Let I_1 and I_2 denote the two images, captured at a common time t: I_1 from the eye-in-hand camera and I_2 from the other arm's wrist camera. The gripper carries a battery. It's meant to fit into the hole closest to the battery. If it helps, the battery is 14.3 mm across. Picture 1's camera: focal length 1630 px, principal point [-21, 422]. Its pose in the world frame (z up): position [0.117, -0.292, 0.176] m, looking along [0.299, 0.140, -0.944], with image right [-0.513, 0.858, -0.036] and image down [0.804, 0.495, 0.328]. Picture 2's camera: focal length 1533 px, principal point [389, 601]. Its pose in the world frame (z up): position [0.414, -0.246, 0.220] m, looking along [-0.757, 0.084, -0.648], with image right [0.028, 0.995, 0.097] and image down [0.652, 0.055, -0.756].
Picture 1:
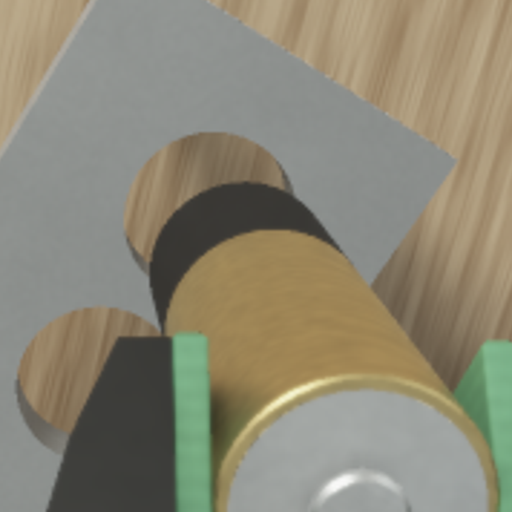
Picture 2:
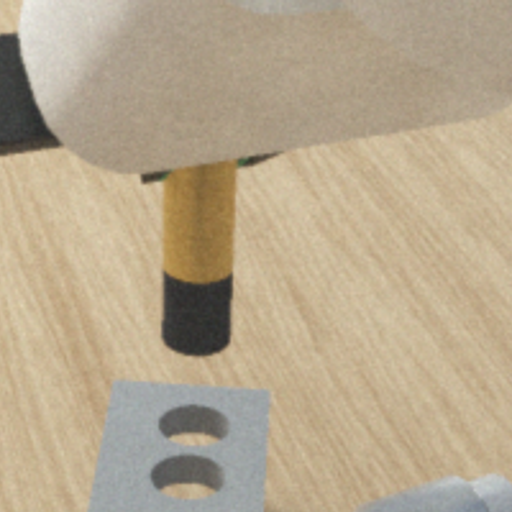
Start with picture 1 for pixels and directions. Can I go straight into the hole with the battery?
Yes. It's lined up and straight, so slide it straight in.

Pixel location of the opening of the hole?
[210, 218]

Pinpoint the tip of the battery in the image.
[239, 270]

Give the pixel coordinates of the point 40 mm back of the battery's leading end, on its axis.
[323, 444]

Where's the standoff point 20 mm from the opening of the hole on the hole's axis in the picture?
[234, 270]

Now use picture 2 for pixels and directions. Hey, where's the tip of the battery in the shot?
[196, 339]

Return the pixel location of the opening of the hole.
[194, 425]

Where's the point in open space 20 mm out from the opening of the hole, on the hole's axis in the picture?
[195, 345]

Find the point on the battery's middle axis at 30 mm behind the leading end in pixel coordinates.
[198, 207]

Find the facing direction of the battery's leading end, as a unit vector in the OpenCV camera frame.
[-0.10, 0.76, 0.65]

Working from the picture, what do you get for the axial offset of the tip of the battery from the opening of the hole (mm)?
21.2 mm

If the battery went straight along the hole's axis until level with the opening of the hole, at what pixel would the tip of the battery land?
[194, 424]

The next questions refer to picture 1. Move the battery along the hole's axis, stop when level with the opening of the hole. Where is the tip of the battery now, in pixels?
[213, 214]

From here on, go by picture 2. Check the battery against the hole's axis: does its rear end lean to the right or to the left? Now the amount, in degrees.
0 degrees
